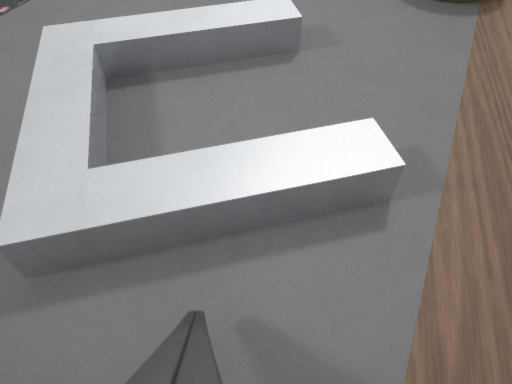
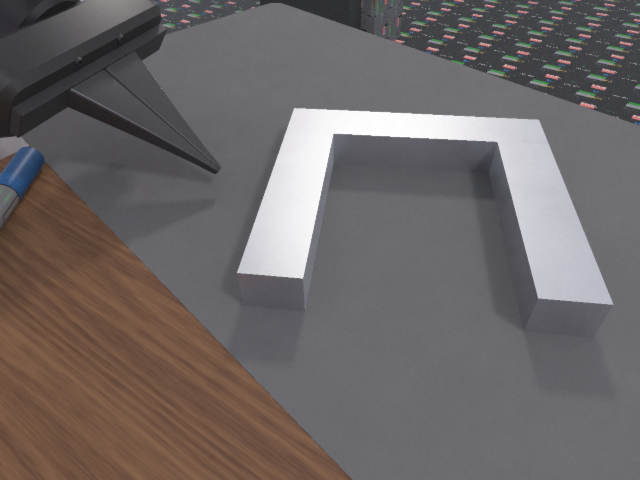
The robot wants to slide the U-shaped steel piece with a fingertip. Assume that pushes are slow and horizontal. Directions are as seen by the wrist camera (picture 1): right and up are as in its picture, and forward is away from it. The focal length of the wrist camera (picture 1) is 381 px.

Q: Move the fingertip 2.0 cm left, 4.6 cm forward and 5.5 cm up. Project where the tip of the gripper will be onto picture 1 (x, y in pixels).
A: [167, 159]

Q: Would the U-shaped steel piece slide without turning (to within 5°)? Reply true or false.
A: true
